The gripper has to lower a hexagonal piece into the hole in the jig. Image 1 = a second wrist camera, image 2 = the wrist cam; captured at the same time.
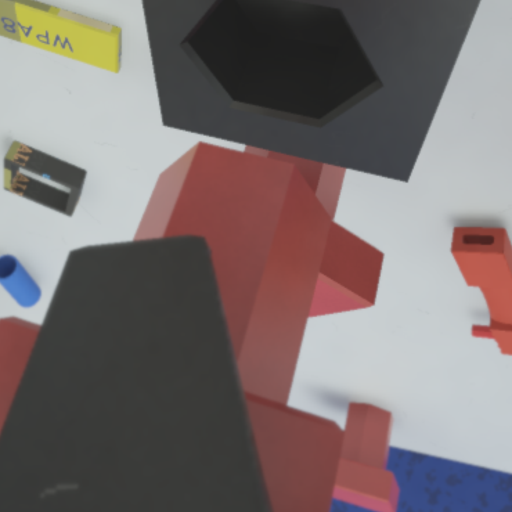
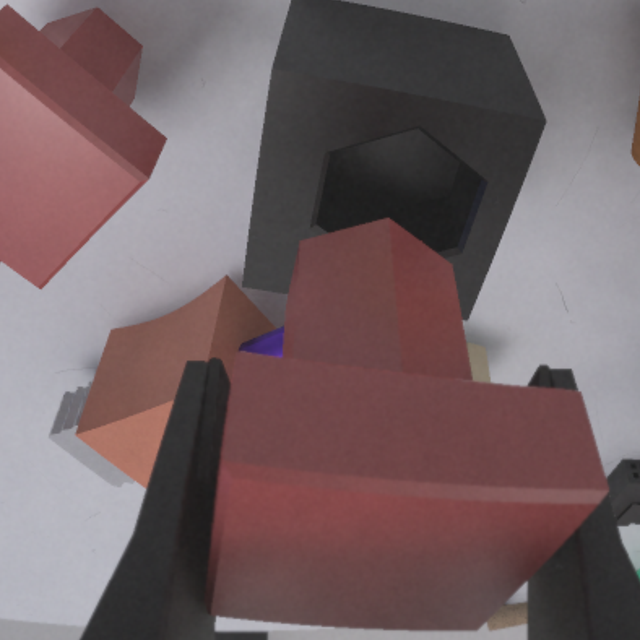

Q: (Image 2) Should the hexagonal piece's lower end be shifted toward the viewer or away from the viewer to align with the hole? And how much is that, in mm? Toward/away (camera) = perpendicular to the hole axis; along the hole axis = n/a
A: away, 0.8 mm
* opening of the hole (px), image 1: (277, 64)
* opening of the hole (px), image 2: (397, 205)
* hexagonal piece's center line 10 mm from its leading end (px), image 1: (224, 253)

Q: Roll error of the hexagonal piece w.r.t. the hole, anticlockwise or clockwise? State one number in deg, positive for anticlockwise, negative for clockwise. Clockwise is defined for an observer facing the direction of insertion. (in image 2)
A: -1
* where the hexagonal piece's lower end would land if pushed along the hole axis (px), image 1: (278, 85)
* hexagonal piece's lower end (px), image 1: (243, 195)
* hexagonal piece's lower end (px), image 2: (367, 285)
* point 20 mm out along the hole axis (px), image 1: (243, 167)
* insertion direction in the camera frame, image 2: [0.00, -0.59, 0.81]
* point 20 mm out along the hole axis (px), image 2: (401, 281)
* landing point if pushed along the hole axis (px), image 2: (367, 202)
